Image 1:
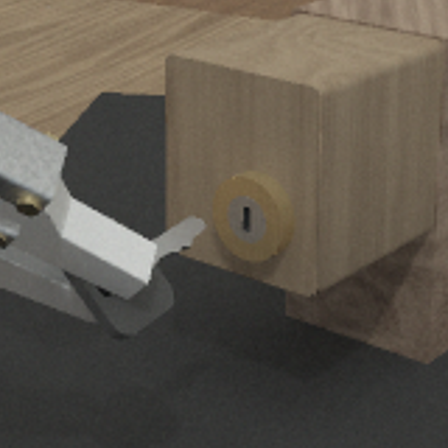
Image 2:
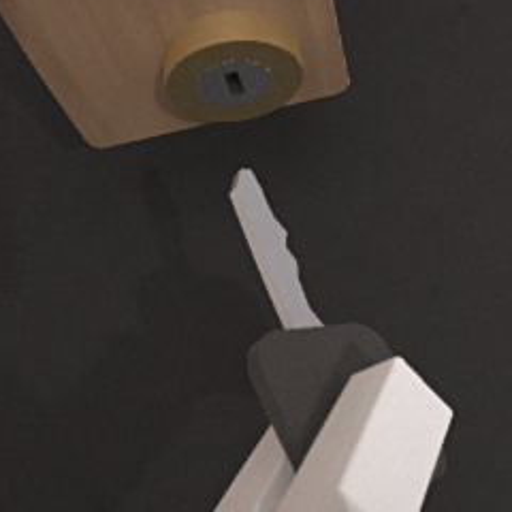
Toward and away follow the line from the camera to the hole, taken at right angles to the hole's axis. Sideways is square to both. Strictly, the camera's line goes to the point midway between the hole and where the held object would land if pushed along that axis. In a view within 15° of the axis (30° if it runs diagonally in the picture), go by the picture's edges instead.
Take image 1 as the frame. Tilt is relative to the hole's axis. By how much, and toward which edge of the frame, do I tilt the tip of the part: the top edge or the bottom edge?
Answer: 6° toward the bottom edge
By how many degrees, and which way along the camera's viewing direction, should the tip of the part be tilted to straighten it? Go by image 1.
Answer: 8° toward the camera
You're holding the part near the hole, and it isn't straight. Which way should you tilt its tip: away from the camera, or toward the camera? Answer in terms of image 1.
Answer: toward
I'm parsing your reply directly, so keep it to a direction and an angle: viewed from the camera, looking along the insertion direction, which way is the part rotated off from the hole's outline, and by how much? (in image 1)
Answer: counterclockwise 41°
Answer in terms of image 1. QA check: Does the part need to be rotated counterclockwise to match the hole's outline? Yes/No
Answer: No
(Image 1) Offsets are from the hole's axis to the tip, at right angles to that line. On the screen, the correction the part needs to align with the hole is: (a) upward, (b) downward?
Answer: (b) downward
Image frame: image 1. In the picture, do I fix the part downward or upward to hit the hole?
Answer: Fix it downward in the picture.
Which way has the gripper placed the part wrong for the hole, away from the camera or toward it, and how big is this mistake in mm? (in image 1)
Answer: Toward the camera, 1.8 mm.
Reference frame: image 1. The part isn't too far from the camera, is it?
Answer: No, it isn't.
